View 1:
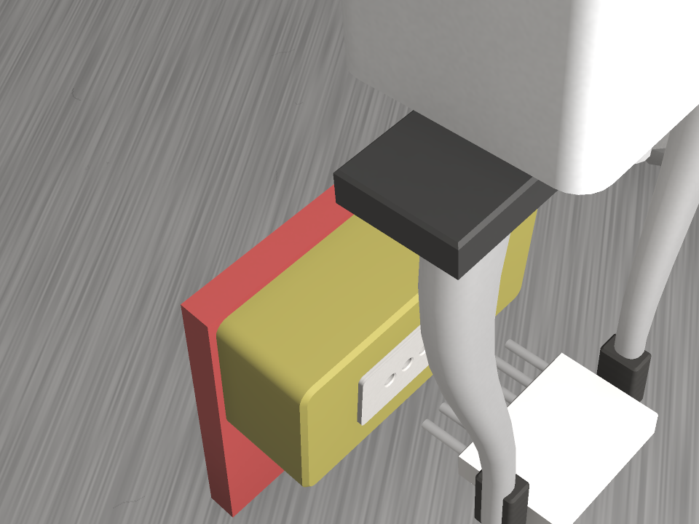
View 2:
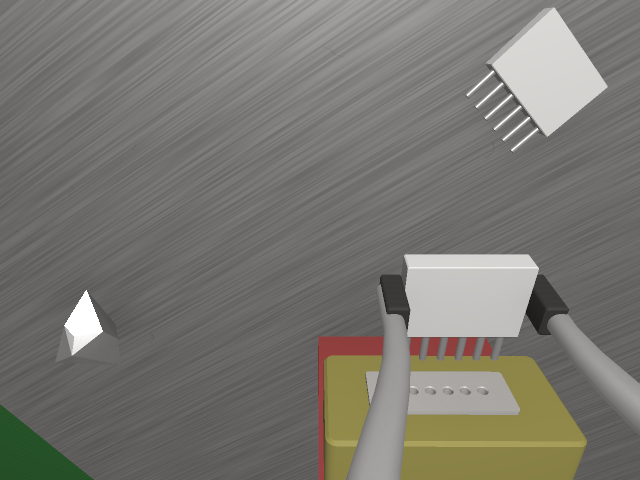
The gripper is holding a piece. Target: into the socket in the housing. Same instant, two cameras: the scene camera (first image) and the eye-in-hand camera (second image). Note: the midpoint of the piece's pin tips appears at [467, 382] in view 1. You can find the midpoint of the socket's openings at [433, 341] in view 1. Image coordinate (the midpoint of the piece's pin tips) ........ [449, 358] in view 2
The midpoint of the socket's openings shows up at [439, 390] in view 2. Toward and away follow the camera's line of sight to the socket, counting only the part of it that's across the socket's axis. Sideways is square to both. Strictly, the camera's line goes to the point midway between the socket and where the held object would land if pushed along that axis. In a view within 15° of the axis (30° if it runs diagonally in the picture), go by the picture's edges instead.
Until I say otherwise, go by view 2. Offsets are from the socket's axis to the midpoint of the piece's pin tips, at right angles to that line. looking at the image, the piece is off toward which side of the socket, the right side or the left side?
the right side
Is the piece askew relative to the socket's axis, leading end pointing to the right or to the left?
Left
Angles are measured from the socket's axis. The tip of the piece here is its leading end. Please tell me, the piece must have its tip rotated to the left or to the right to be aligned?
To the right.
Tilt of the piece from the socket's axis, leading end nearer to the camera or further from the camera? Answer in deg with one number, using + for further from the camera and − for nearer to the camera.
5.5
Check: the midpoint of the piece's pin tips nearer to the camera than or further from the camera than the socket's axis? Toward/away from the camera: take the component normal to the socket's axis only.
Further
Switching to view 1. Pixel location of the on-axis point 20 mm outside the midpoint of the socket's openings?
[511, 400]
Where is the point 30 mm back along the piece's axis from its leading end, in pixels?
[593, 468]
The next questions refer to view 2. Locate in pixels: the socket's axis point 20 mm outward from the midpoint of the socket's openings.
[448, 334]
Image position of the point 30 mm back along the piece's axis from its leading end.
[467, 271]
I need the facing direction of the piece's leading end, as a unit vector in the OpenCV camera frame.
[0.00, 0.85, 0.53]
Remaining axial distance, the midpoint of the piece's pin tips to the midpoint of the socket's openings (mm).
10.6 mm
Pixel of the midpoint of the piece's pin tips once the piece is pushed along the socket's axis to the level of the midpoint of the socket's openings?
[444, 386]
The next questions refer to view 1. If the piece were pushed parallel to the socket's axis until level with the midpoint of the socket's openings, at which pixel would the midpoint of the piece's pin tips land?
[426, 350]
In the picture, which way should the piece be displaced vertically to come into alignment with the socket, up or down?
Up
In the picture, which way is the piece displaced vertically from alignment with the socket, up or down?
Down
